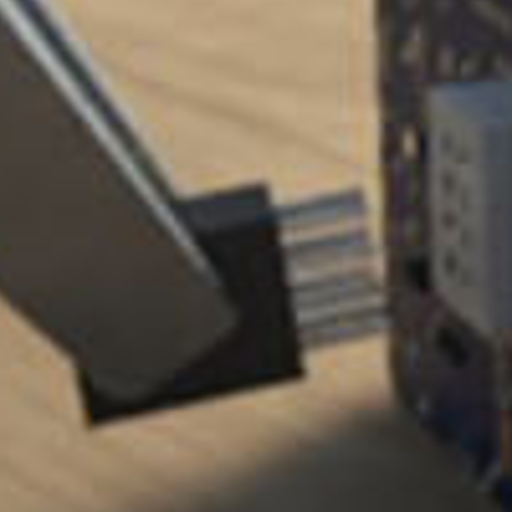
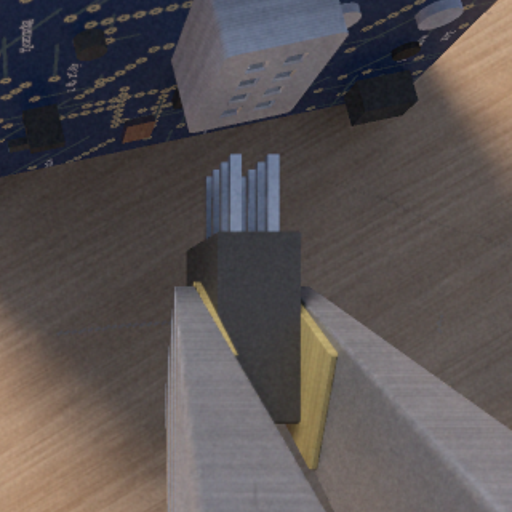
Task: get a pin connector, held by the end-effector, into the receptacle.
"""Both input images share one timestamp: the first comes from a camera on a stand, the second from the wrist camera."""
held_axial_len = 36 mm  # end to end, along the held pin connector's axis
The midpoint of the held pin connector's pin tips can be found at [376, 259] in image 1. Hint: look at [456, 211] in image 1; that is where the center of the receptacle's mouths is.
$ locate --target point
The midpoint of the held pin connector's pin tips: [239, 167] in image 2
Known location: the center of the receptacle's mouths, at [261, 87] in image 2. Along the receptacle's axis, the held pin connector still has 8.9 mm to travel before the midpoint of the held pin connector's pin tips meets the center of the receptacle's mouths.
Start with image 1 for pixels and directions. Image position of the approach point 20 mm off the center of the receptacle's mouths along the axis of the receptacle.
[295, 241]

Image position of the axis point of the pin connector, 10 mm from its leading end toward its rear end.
[293, 278]

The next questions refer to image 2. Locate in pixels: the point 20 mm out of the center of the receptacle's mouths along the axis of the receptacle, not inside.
[296, 223]

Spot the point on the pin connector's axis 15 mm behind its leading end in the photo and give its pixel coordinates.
[239, 270]

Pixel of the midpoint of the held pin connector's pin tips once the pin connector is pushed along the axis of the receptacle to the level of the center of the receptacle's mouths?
[224, 109]

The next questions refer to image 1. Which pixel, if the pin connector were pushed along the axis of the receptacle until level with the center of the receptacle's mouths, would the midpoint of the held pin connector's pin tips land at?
[445, 246]

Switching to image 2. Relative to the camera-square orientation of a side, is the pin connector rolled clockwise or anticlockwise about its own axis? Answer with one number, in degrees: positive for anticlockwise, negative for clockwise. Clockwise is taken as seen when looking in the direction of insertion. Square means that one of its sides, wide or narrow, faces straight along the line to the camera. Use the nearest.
-14

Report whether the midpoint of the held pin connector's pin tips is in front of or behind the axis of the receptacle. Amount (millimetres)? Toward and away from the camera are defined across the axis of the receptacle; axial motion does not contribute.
4 mm behind

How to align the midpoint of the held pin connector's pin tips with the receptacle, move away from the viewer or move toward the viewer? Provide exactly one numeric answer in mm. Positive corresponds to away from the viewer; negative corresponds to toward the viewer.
-4

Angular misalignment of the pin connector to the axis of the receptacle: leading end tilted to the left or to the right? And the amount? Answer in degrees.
14° right

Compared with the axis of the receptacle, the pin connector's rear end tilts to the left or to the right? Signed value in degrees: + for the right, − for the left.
-14

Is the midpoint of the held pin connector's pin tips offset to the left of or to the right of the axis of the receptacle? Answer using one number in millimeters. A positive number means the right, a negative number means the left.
-6

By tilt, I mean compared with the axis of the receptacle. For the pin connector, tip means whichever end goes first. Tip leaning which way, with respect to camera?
Toward the camera.

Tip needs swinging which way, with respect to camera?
Away from the camera.

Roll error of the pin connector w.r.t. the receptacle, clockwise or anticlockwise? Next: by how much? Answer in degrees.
0°
